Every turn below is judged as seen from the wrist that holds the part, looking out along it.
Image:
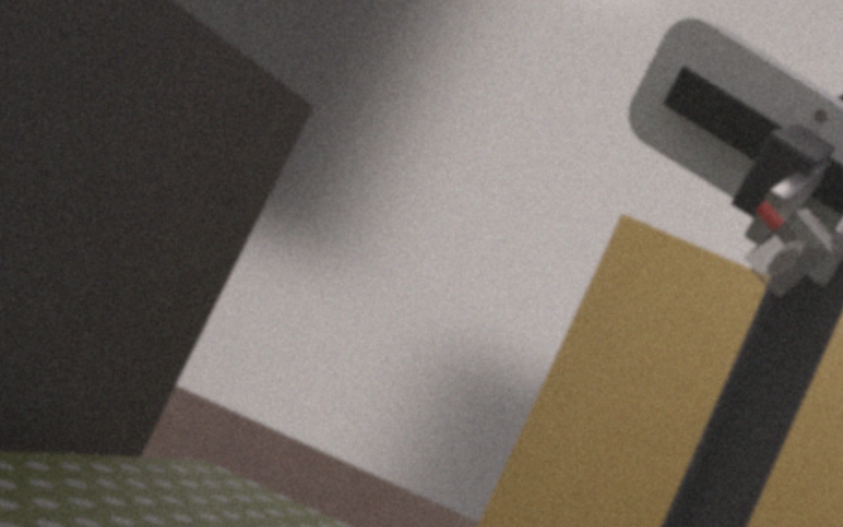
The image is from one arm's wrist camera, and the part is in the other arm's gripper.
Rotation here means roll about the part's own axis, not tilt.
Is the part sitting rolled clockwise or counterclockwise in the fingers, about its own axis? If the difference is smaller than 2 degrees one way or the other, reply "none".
Counterclockwise
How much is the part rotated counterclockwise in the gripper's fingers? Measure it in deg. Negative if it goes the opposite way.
18.3
